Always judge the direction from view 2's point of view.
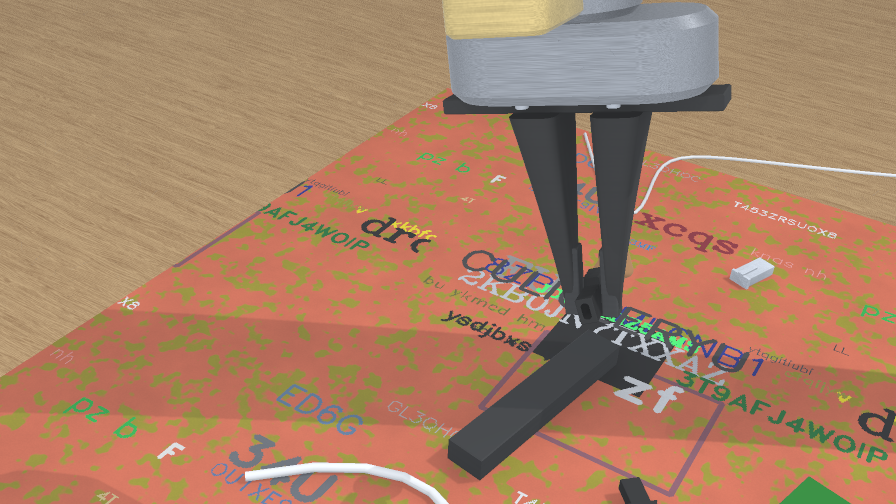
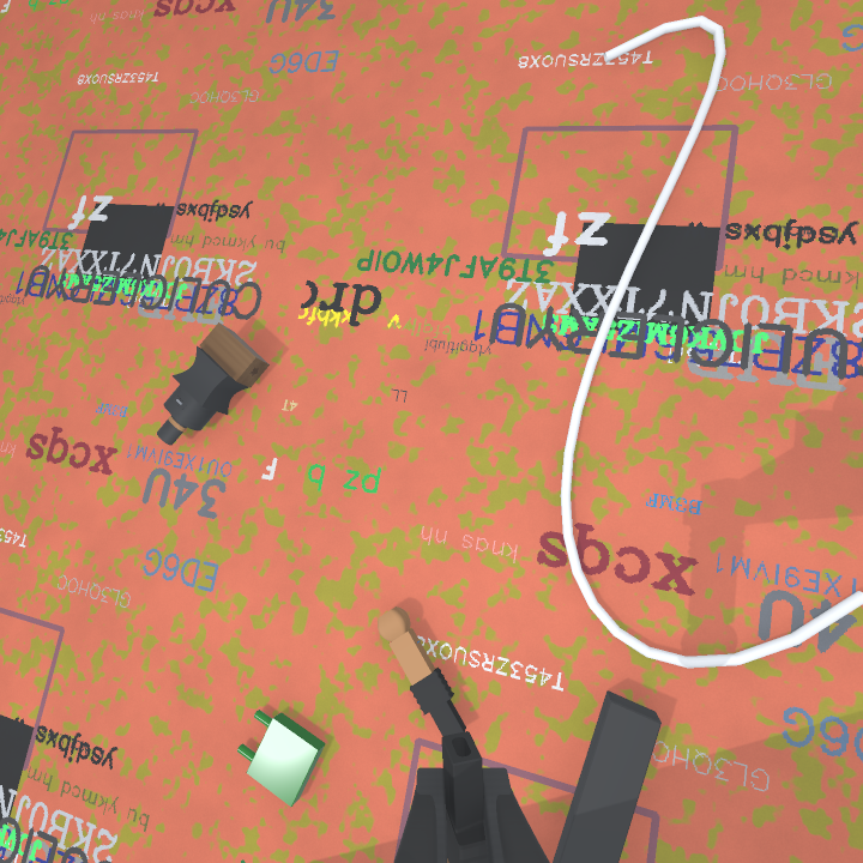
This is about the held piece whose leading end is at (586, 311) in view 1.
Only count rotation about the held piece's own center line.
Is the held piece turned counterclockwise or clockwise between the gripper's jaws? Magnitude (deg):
Counterclockwise, 13°
